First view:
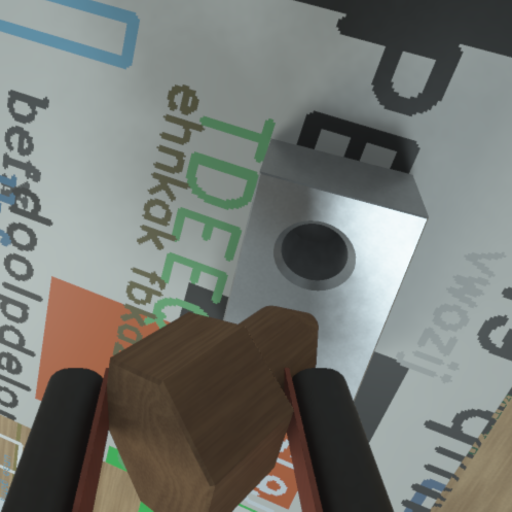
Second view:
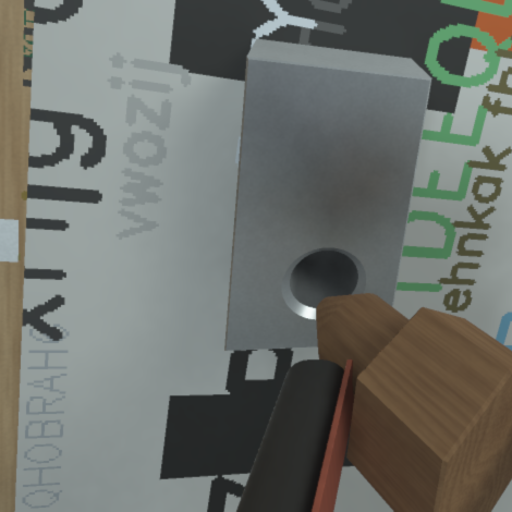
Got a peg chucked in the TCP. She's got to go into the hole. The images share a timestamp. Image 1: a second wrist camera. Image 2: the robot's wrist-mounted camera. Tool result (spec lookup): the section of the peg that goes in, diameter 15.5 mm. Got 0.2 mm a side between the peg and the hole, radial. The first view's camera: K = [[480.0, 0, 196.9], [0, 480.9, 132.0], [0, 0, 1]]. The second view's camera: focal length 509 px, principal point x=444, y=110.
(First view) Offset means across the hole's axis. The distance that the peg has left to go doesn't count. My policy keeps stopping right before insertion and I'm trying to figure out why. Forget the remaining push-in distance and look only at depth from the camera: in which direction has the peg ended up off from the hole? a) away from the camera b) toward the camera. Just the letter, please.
a

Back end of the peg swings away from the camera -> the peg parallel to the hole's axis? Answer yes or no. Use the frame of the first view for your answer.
yes

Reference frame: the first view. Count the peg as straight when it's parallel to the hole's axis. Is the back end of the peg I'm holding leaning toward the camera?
Yes.

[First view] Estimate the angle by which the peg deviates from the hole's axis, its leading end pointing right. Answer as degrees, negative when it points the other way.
31.4
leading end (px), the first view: x=309, y=322
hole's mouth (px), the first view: x=313, y=256
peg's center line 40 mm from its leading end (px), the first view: x=167, y=433
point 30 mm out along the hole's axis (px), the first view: x=307, y=346
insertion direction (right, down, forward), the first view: [0.26, -0.32, 0.91]
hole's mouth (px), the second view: x=324, y=284
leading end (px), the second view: x=325, y=307
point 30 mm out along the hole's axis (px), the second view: x=331, y=383
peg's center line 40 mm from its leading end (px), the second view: x=475, y=438
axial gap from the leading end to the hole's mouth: 16.3 mm
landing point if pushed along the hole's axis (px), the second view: x=322, y=262
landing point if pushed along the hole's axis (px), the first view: x=312, y=277

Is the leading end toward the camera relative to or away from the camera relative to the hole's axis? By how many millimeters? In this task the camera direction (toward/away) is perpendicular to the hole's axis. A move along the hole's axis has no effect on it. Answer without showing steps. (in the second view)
toward, 6.0 mm

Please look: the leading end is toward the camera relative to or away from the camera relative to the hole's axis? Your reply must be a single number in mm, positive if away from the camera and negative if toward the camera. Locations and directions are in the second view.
-6.0
